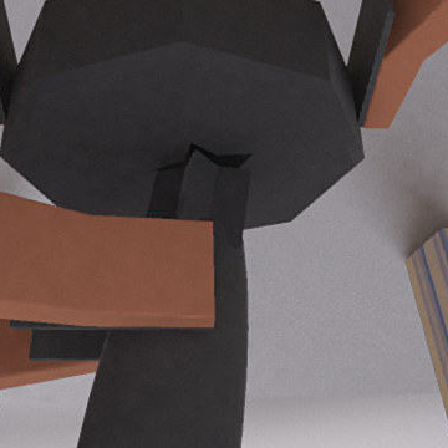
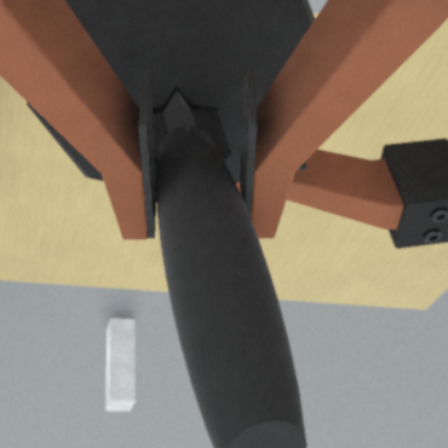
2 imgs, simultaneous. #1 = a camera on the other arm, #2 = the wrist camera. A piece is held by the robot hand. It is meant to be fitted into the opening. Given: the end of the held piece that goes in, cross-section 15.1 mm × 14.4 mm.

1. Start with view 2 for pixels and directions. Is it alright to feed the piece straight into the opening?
No. Swing the piece's back end 6° left and 9° to the far side, pivoting on its tip. Twist it 3° counterclockwise, as seen from its back end. Then push it straight in.
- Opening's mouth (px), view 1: (207, 169)
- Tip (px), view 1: (207, 179)
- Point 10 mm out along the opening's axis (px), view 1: (208, 228)
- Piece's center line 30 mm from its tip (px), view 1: (173, 365)
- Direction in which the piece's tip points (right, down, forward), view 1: [0.17, -0.72, 0.67]
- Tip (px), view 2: (176, 125)
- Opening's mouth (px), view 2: (177, 120)
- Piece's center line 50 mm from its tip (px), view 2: (231, 330)
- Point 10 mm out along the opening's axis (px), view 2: (180, 158)
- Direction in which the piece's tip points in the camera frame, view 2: [-0.18, -0.62, 0.76]
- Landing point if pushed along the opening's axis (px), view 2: (176, 119)
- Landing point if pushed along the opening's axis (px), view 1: (206, 170)
